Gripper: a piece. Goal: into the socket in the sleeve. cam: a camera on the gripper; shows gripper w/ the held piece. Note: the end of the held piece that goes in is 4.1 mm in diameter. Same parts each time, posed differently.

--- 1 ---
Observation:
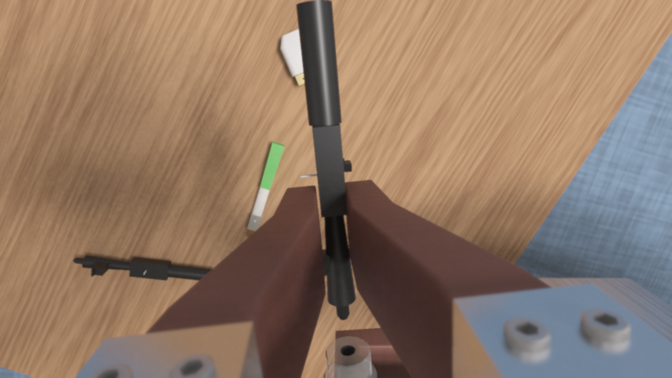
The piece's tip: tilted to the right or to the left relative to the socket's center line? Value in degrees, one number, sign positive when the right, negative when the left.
0
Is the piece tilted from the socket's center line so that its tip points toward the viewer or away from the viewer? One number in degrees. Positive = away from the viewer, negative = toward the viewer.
0
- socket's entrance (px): (347, 350)

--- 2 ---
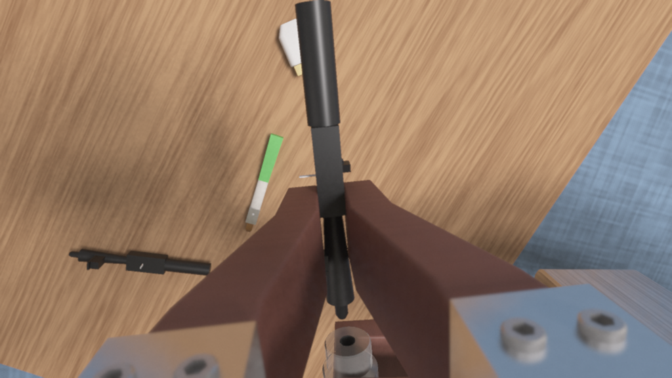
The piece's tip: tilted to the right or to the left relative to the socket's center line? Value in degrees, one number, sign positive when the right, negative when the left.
0
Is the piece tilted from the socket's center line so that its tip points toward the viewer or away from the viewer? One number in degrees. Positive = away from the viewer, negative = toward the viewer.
1
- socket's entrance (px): (347, 340)

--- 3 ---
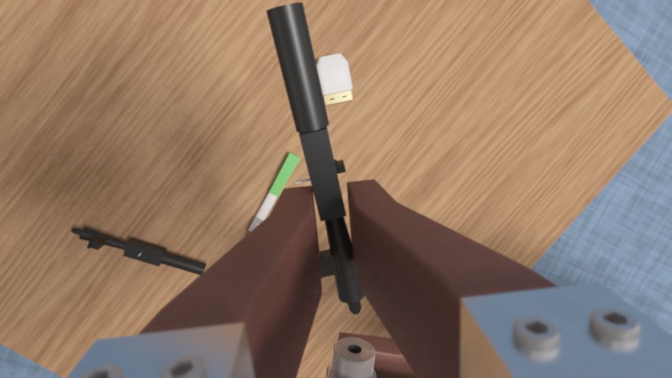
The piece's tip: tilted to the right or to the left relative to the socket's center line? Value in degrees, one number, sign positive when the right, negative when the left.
17
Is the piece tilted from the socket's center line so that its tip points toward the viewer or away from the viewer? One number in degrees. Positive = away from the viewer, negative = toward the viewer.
11
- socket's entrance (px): (354, 348)

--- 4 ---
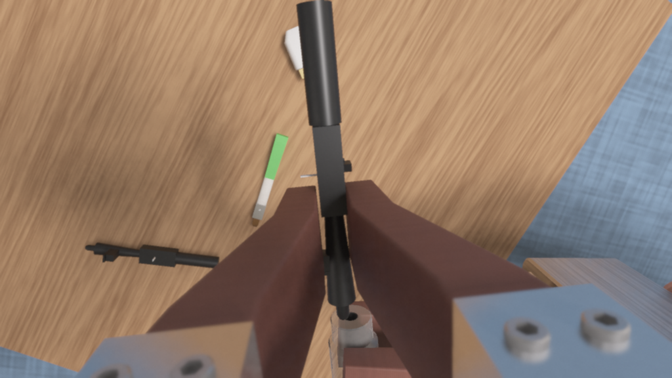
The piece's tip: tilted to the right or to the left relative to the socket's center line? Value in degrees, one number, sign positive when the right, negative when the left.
0
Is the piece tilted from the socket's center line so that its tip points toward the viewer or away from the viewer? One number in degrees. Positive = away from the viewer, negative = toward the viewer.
0
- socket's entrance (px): (350, 316)

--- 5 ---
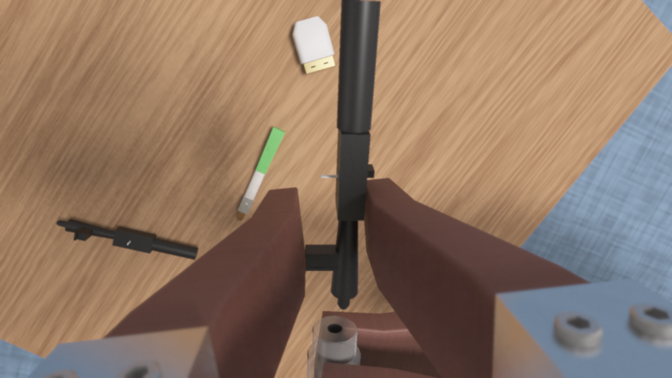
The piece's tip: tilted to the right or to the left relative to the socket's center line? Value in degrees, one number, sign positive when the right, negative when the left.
-1
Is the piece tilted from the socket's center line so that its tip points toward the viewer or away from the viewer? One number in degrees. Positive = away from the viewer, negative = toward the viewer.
10
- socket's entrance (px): (334, 328)

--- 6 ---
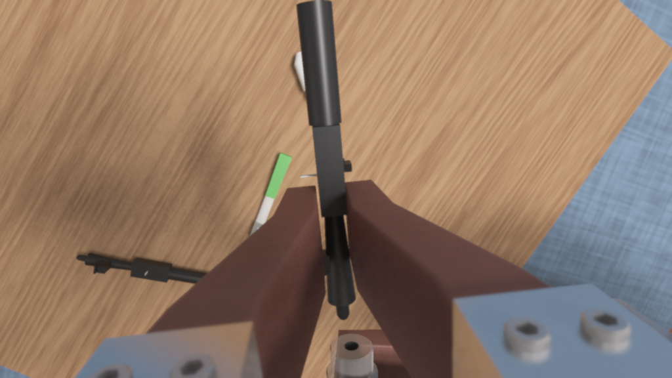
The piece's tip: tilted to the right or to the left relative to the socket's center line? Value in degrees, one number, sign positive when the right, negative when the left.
3
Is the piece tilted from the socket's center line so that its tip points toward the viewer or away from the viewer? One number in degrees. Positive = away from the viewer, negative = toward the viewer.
3
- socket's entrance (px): (351, 345)

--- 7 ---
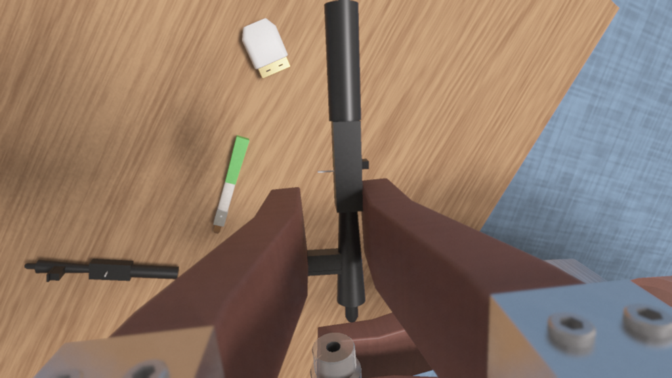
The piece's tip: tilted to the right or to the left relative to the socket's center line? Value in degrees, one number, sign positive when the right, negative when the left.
-2
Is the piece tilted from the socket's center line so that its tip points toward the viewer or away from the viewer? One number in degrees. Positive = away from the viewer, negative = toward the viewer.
-7
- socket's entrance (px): (333, 346)

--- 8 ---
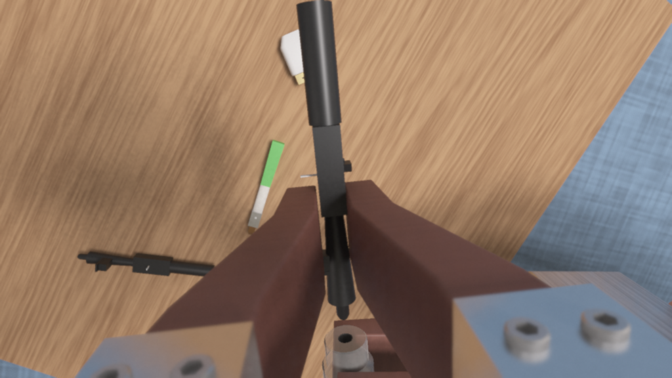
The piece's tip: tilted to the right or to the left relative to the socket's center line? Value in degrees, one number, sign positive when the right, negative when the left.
0
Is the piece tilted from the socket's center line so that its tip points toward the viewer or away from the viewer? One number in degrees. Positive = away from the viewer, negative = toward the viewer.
0
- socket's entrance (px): (345, 338)
